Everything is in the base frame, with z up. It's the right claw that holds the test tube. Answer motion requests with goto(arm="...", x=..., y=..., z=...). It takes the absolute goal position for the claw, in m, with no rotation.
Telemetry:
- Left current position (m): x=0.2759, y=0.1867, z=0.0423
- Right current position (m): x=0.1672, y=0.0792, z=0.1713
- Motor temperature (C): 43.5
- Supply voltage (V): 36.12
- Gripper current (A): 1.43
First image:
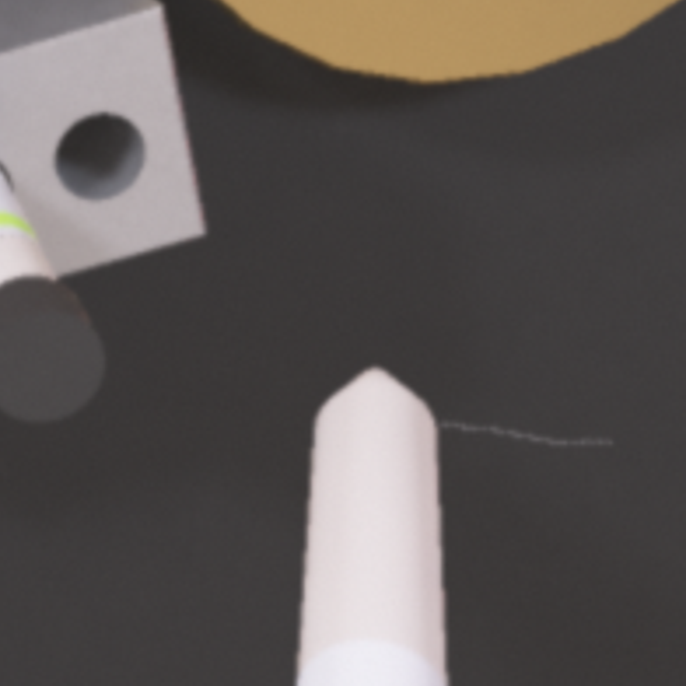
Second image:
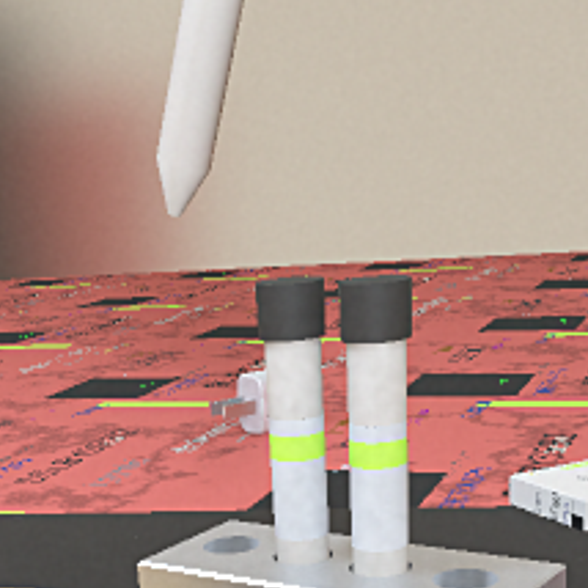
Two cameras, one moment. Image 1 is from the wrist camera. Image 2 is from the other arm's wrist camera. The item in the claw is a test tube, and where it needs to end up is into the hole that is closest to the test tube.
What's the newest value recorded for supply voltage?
36.12 V
